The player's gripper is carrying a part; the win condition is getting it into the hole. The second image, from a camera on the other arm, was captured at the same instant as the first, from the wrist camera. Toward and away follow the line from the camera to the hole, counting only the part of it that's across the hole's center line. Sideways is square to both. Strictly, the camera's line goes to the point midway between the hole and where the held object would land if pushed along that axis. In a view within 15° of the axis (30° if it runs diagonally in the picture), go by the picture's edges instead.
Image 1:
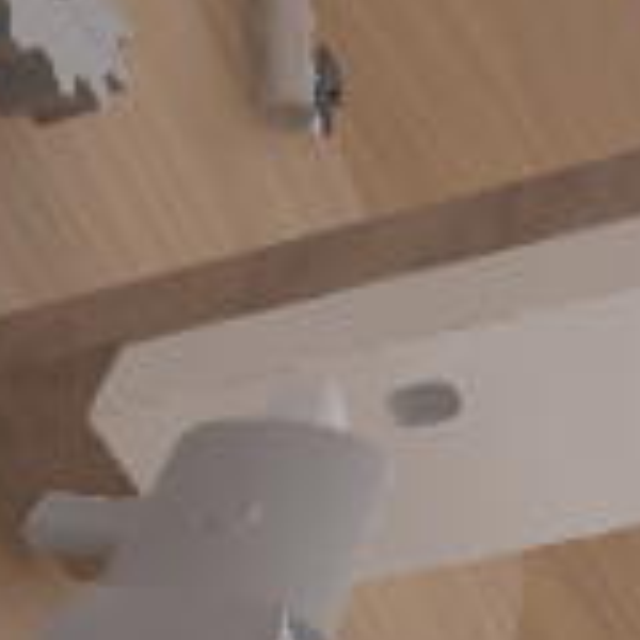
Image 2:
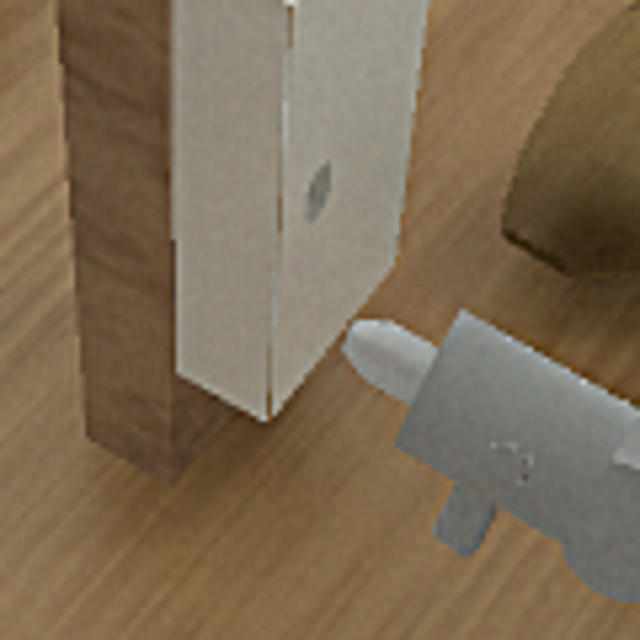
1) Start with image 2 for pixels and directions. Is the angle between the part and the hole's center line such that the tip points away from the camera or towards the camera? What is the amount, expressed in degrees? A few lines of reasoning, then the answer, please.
If it were straight, the part would be seen about 74° from end-on
It's seen about 82° from end-on
Its tail end leans 82 - 74 = 8° away from the camera, so its tip points towards the camera
=> towards, 8 degrees

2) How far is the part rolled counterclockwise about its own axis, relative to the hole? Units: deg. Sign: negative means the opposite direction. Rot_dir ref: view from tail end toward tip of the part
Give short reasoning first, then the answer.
Across its tip, its midline runs from (344, 347) to (355, 321)
Matched to the hole, that would run from (346, 344) to (353, 324)
So it's rolled about 15° clockwise
=> -15

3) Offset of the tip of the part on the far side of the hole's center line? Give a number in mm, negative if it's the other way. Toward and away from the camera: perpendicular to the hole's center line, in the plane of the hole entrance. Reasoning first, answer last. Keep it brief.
Image 2: tip at (349, 334), hole at (318, 194)
Image 1: tip at (317, 387), hole at (423, 404)
Let g be the gap along the axis, d the offset away from image 2's camera, and s the offset downward in image 2
s ≈ 12.4 mm
In image 2 it looks 10.3 mm out along the axis: 0.95 g + 0.32 d - 0.01 s = 10.3
In image 1 it looks 1.0 mm out along the axis: 0.6 g + 0.75 d - 0.29 s = 1.0
Solving: g = 12.2 mm, d = -3.6 mm
=> -3.6

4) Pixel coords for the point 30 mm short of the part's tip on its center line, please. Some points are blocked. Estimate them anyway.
(585, 470)

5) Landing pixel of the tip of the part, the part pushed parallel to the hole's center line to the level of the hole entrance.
(258, 285)

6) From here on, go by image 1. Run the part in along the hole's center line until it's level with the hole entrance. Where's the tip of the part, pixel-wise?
(340, 320)
